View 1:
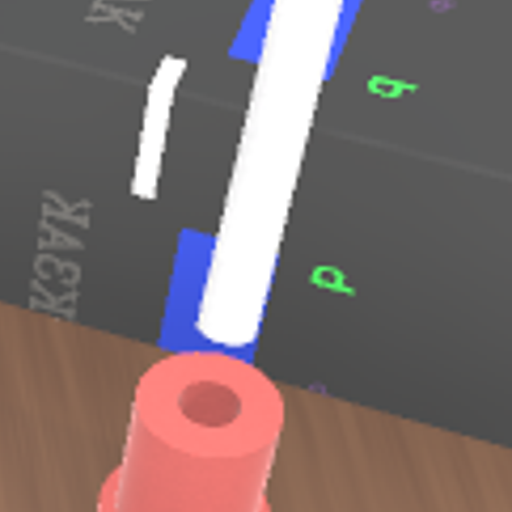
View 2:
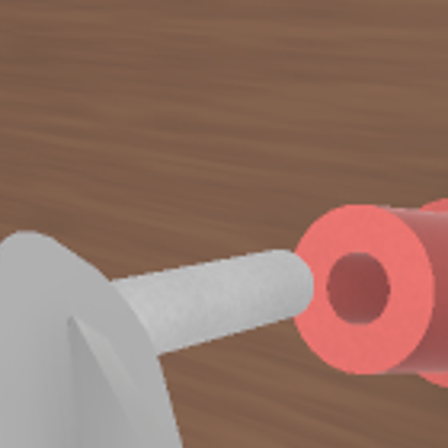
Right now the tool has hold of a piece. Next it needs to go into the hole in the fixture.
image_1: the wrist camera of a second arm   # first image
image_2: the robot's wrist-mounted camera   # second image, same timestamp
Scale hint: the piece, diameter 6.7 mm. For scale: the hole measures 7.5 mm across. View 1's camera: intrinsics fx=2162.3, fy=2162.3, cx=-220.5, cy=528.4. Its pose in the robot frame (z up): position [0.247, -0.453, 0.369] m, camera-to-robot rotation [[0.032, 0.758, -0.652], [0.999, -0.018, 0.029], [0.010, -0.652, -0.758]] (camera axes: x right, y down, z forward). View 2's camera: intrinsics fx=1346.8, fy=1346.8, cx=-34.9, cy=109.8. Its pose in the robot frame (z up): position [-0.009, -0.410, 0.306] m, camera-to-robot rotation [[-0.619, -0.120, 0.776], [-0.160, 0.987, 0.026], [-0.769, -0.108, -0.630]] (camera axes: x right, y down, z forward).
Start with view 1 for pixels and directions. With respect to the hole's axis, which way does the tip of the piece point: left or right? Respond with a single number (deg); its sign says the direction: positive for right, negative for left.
-1
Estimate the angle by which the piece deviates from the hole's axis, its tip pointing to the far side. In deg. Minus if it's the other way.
-13
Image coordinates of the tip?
[226, 328]
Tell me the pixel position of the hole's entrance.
[209, 403]
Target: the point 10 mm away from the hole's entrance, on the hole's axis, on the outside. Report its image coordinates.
[223, 343]
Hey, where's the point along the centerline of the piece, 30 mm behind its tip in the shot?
[287, 85]
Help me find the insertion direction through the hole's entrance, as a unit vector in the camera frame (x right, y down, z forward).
[-0.01, 0.65, 0.76]
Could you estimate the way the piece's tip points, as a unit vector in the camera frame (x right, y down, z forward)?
[-0.09, 0.80, 0.60]
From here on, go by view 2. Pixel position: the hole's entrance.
[357, 288]
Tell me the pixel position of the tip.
[281, 283]
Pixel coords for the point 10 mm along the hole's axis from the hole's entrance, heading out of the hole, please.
[298, 285]
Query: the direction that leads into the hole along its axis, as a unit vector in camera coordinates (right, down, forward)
[0.77, 0.11, 0.63]
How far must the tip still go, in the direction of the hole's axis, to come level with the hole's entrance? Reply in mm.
12 mm
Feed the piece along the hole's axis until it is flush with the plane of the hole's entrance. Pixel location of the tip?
[356, 286]
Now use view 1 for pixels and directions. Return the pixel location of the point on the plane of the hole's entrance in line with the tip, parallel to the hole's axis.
[208, 404]
